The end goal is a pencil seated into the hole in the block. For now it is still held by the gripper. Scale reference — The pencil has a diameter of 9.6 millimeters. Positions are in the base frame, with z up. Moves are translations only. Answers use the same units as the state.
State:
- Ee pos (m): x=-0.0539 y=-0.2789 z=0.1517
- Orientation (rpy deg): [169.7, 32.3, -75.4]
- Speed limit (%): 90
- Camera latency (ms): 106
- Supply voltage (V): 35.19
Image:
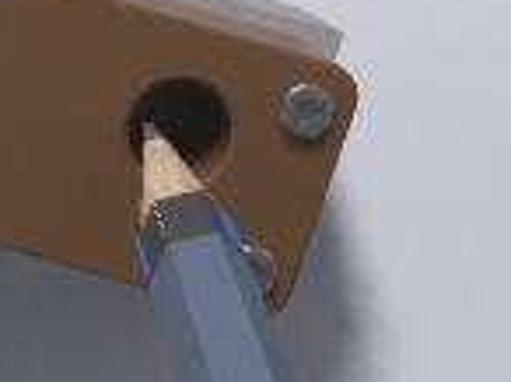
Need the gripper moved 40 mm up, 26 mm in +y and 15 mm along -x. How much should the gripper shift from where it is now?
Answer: x=-0.0150 y=0.0260 z=0.0400
